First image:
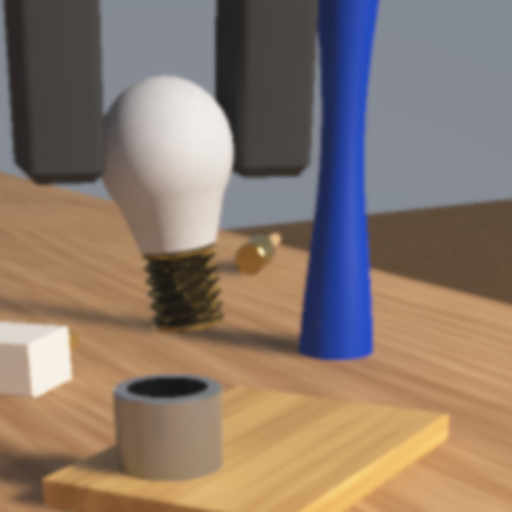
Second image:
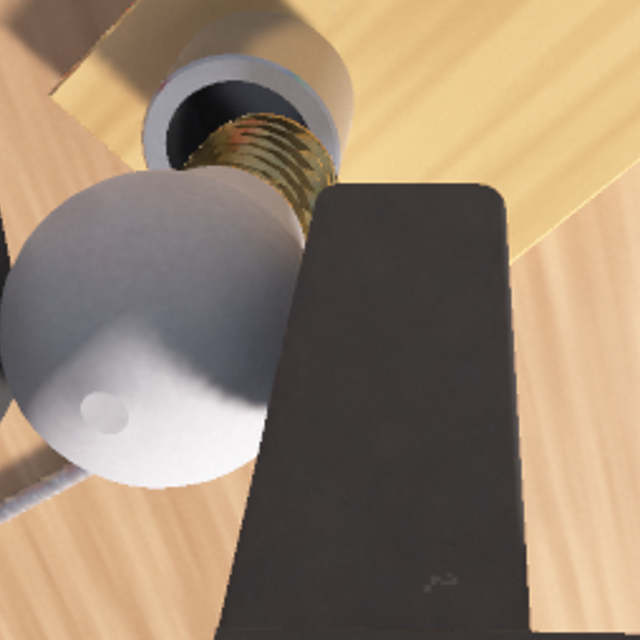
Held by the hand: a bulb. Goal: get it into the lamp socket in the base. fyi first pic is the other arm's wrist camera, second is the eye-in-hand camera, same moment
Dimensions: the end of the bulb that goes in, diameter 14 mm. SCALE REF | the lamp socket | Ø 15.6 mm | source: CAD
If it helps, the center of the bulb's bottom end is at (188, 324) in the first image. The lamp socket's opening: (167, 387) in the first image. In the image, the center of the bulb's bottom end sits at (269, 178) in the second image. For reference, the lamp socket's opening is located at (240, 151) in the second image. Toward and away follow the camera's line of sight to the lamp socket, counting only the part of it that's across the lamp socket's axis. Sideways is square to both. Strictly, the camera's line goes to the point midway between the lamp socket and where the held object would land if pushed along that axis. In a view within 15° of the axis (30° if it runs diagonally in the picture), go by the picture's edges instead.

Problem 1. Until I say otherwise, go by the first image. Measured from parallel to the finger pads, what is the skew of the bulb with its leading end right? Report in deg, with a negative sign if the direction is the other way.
8
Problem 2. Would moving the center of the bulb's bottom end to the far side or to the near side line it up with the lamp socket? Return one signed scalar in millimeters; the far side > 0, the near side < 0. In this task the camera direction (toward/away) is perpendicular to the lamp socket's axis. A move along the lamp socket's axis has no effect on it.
-3
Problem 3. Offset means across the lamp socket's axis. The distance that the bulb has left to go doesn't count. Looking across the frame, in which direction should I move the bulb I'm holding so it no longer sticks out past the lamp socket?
To the left.
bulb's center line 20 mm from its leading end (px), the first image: (172, 209)
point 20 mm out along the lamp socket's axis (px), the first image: (163, 275)
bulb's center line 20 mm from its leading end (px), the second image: (203, 272)
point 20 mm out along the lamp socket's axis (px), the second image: (200, 239)
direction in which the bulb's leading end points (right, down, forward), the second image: [0.17, -0.45, 0.88]
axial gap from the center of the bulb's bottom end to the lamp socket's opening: 11 mm
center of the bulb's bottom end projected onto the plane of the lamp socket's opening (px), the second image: (286, 135)
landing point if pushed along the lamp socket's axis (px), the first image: (190, 382)
